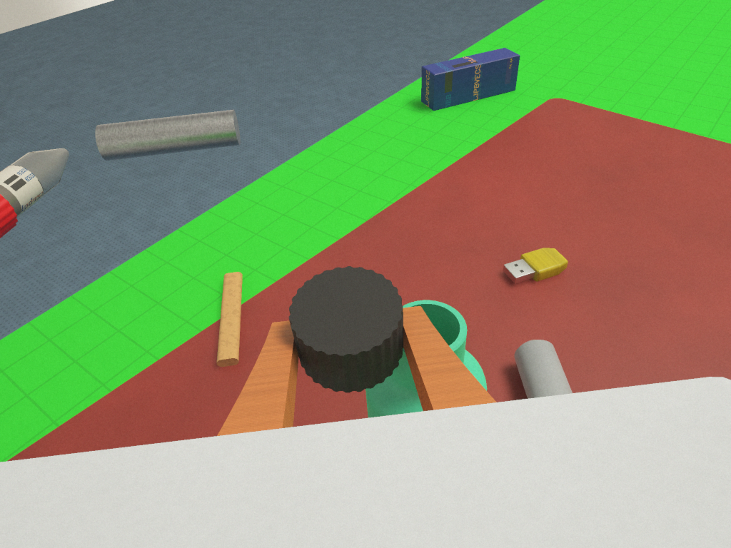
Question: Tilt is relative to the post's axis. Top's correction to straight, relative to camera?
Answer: 5.9° away from the camera.
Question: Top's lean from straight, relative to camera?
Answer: 5.9° toward the camera.
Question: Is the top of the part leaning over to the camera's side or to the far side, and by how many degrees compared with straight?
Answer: To the camera's side, 5.9 degrees.
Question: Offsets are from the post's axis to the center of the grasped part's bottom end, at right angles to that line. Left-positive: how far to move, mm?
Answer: -18.1 mm
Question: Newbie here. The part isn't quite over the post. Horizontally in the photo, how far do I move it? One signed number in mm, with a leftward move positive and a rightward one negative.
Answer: -18.1 mm
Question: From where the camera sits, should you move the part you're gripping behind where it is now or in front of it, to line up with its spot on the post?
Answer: Behind
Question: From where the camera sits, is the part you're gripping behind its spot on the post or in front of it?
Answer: In front
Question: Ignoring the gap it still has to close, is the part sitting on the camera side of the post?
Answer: Yes
